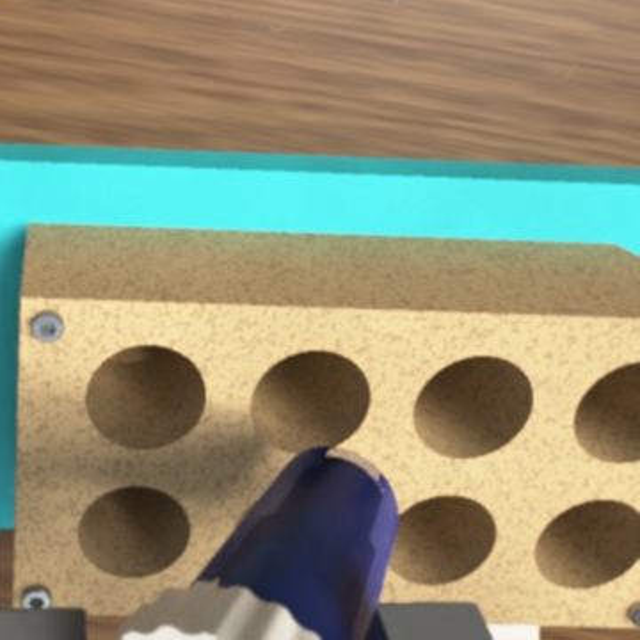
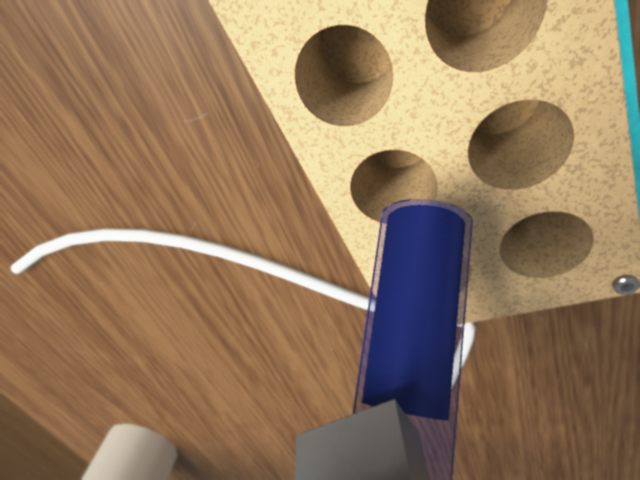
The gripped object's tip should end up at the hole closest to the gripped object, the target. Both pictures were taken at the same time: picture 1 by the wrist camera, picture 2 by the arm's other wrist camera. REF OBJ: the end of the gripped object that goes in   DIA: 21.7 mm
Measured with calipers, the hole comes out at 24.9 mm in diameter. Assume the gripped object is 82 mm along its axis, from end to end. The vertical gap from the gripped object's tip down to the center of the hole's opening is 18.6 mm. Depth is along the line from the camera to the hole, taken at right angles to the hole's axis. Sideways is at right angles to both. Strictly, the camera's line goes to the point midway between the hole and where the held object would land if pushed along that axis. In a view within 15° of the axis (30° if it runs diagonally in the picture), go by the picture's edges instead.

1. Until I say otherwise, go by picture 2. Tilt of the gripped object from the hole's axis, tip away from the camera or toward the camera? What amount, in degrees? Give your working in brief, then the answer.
If it were straight, the gripped object would be seen about 34° from end-on
It's seen about 68° from end-on
Its tail end leans 68 - 34 = 34° away from the camera, so its tip points toward the camera
Final answer: 34° toward
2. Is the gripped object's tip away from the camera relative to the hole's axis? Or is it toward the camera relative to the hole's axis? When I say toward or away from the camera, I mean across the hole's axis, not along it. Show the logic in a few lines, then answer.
Picture 2: tip at (426, 215), hole at (392, 189)
Picture 1: tip at (336, 503), hole at (310, 403)
Let g be the gap along the axis, d the offset away from picture 2's camera, and s the offset to the right in picture 2
s ≈ 8.8 mm
In picture 2 it looks 5.8 mm out along the axis: 0.51 g + 0.86 d - 0.06 s = 5.8
In picture 1 it looks 17.7 mm out along the axis: 0.6 g - 0.65 d + 0.46 s = 17.7
Solving: g = 18.7 mm, d = -3.7 mm
Final answer: Toward
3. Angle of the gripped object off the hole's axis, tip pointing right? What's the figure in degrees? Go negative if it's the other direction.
5
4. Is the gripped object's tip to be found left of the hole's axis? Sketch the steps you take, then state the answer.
Tip at (426, 215), hole at (392, 189)
Gap along the axis ≈ 18.6 mm
Pushed straight in, it lands at (425, 177)
Its miss has a component of 31.9 px right
Scale that way ≈ 3.62 px/mm
Offset = 31.9 / 3.62 = 8.8 mm
Final answer: No
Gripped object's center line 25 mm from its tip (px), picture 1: (311, 552)
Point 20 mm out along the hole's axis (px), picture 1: (345, 465)
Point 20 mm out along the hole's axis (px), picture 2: (389, 230)
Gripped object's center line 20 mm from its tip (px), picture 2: (417, 295)
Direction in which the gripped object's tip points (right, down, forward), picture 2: [0.18, -0.94, 0.28]
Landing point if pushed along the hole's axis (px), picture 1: (304, 443)
